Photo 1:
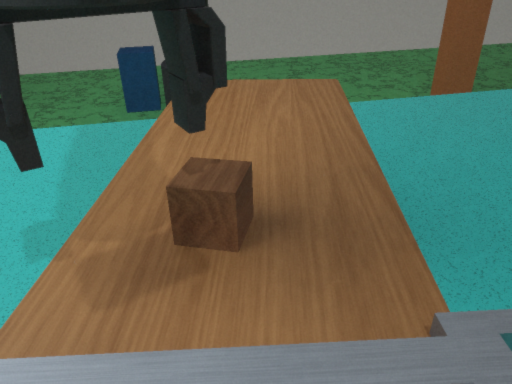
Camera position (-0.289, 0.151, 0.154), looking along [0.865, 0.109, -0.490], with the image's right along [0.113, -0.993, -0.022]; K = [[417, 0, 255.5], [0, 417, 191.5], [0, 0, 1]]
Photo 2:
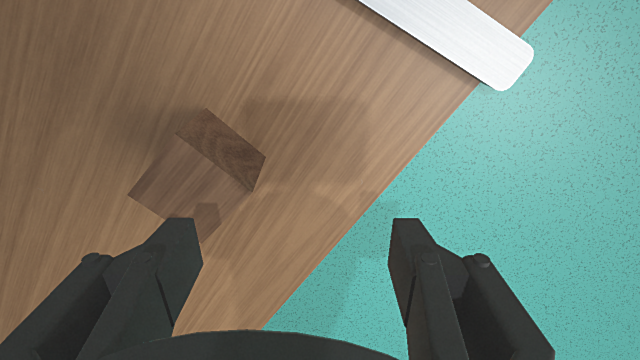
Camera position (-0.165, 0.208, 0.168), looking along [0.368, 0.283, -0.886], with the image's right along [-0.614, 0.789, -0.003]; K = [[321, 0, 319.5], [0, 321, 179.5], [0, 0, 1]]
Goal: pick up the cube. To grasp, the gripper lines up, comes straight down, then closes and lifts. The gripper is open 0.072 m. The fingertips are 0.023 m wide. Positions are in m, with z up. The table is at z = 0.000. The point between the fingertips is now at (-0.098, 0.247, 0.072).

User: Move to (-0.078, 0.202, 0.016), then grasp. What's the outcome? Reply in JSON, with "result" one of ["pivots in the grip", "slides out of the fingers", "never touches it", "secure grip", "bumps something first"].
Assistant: {"result": "secure grip"}
